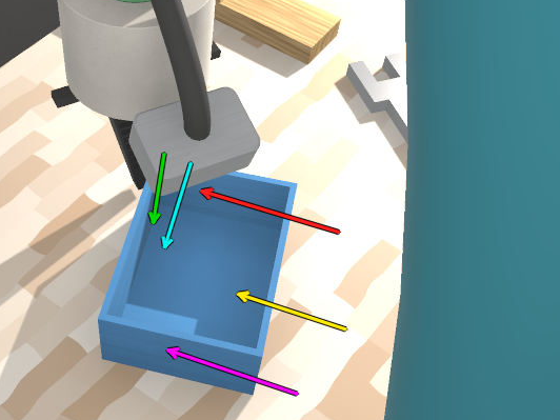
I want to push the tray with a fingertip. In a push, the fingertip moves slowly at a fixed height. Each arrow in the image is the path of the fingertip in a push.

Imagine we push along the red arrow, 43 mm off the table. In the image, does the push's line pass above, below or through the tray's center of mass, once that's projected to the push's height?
Above it

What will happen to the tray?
It slides, and turns counterclockwise by about 35° (seen from above).
